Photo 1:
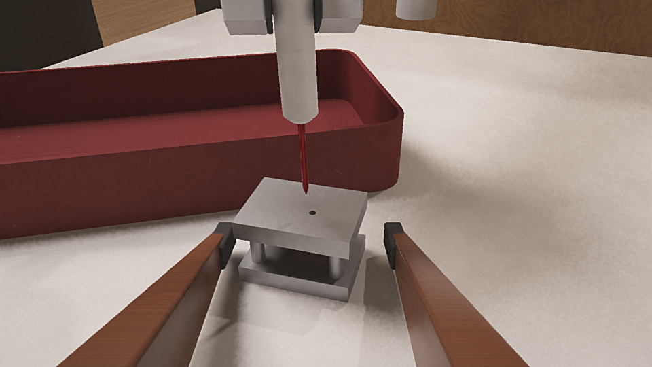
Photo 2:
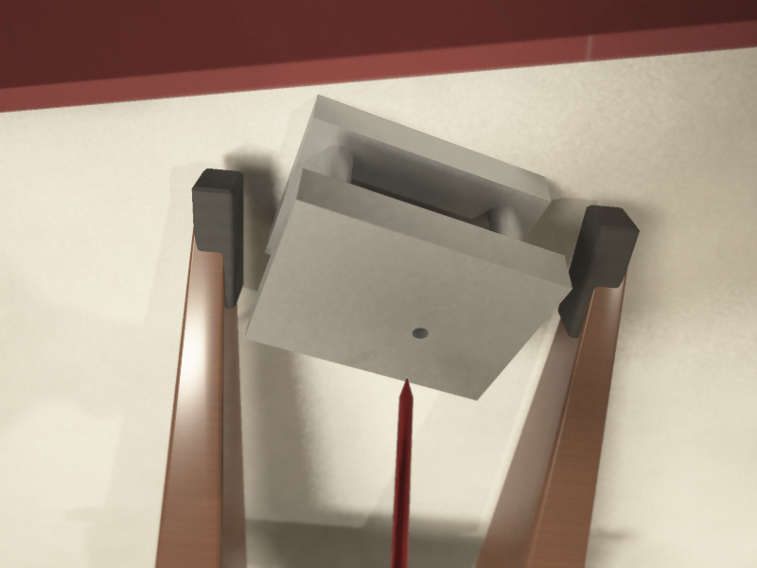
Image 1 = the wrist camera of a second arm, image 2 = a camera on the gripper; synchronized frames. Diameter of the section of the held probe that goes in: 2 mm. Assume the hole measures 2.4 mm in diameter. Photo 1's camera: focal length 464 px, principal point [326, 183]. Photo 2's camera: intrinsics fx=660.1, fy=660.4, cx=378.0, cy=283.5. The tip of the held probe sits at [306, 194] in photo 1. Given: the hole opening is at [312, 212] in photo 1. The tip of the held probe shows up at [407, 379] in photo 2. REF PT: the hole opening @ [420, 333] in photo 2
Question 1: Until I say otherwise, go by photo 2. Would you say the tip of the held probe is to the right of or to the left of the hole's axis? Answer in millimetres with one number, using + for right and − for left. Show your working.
Leading end at [407, 379], hole at [420, 333]
Gap along the axis ≈ 8.1 mm
Pushed straight in, it lands at [407, 335]
Its miss has a component of 13.0 px left
Scale that way ≈ 6.68 px/mm
Offset = 13.0 / 6.68 = 1.9 mm
So: -1.9
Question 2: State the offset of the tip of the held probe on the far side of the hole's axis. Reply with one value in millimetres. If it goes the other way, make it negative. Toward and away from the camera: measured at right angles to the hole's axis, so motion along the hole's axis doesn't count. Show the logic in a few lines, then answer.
Photo 2: leading end at [407, 379], hole at [420, 333]
Photo 1: leading end at [306, 194], hole at [312, 212]
Let g be the gap along the axis, d the offset away from photo 2's camera, and s the offset to the right in photo 2
s ≈ -1.9 mm
In photo 2 it looks 6.5 mm out along the axis: 0.75 g + 0.66 d + 0.01 s = 6.5
In photo 1 it looks 6.1 mm out along the axis: 0.8 g - 0.59 d + 0.05 s = 6.1
Solving: g = 8.2 mm, d = 0.6 mm
So: +0.6
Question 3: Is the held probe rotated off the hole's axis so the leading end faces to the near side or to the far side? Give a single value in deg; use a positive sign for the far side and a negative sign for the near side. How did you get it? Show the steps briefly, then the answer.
Leading end at [407, 379]
20 mm back along its center line: [401, 518]
If it were straight, that would be at [406, 513]
The difference has a component of 6.0 px to the far side
At about 3.88 px/mm, that's 6.0 / 3.88 = 1.5 mm
Its tail end leans asin(1.5 / 20) = 4° that way, so its leading end points to the near side
So: -4
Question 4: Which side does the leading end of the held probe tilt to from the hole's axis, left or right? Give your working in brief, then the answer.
Leading end at [407, 379]
20 mm back along its center line: [401, 518]
If it were straight, that would be at [406, 513]
The difference has a component of 5.1 px left
At about 8.29 px/mm, that's 5.1 / 8.29 = 0.6 mm
Its tail end leans asin(0.6 / 20) = 2° that way, so its leading end points right
So: right
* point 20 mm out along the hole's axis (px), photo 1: [311, 161]
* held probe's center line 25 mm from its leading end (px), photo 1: [301, 127]
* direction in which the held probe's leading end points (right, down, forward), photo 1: [0.03, 0.79, 0.61]
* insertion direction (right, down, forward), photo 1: [0.01, 0.84, 0.54]
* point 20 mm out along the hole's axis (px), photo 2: [421, 451]
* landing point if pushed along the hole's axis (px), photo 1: [307, 214]
